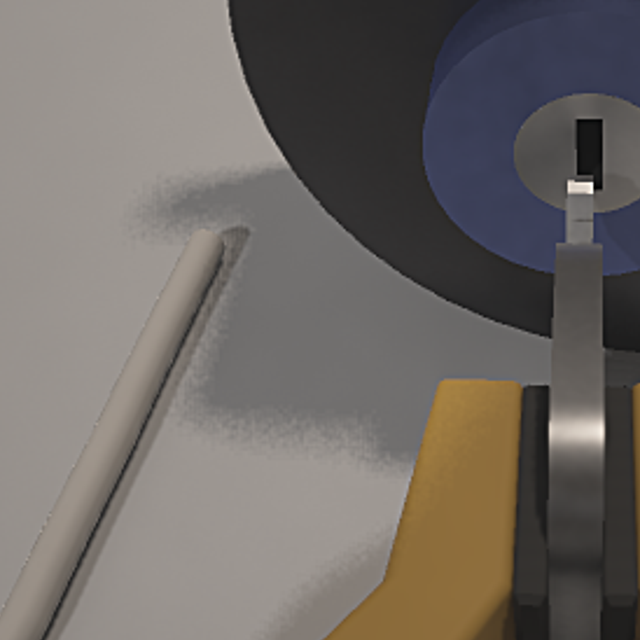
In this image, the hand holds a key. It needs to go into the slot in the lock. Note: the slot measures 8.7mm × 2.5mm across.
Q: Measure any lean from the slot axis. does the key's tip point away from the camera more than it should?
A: yes

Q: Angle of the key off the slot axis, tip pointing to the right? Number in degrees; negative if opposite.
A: 0.7
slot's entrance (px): (589, 155)
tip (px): (580, 185)
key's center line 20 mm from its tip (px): (577, 340)
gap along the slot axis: 4 mm
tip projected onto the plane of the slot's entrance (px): (580, 157)
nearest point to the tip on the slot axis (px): (589, 184)
